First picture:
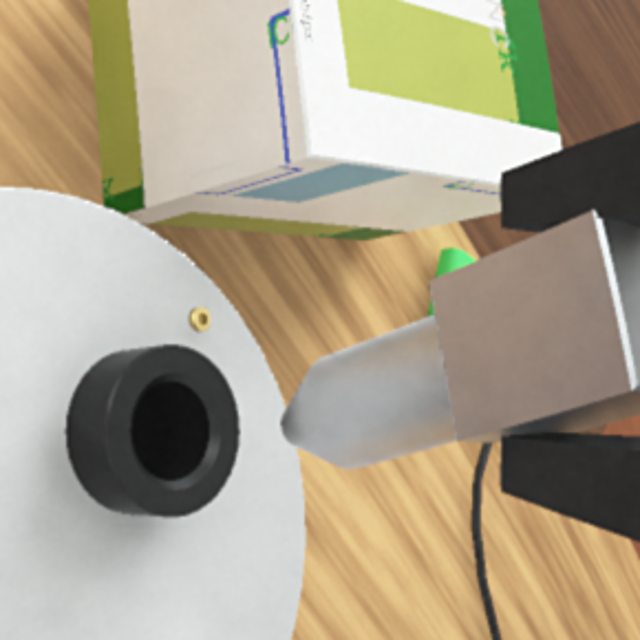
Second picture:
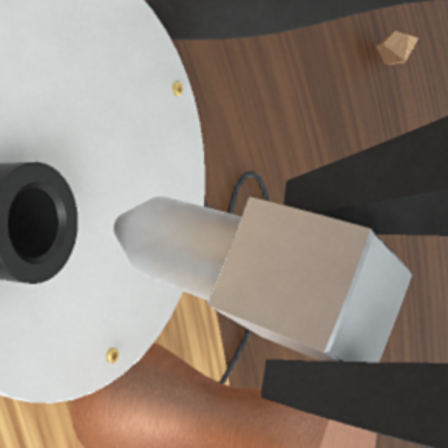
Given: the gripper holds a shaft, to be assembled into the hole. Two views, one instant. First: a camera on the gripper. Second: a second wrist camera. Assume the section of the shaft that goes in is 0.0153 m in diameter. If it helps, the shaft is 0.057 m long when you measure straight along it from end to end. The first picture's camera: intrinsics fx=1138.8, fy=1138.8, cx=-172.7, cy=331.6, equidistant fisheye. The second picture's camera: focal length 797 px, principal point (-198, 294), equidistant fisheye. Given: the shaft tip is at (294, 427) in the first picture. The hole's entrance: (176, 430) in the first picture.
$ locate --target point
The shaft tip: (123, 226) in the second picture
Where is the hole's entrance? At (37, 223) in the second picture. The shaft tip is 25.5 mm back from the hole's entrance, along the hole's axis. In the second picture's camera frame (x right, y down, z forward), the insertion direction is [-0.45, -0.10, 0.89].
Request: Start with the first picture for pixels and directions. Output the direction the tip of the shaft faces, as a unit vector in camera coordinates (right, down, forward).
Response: [-0.38, 0.28, 0.88]
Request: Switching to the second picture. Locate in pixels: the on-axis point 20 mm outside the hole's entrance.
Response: (106, 226)
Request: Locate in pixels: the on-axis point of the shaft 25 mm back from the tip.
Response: (219, 257)
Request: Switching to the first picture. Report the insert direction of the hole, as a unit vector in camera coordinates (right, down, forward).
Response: [-0.34, 0.09, 0.93]
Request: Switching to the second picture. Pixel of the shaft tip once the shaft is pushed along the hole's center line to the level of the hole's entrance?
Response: (34, 221)
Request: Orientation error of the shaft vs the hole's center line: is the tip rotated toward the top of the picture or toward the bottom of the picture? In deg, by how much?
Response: 10° up
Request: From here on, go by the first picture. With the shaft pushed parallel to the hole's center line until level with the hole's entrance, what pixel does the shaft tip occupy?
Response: (182, 430)
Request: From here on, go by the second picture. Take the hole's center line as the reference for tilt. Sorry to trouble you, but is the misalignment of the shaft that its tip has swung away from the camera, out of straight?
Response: Yes
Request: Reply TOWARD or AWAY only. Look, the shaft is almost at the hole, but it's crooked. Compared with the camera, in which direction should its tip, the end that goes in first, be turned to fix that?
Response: TOWARD
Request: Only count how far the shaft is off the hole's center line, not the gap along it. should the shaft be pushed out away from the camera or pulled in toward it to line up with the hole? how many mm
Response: pushed out away from the camera, 1.0 mm
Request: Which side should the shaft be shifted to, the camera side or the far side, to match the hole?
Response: The far side, 1.0 mm.
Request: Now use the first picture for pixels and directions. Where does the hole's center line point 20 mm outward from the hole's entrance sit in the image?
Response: (262, 428)
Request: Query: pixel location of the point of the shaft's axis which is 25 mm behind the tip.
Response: (434, 382)
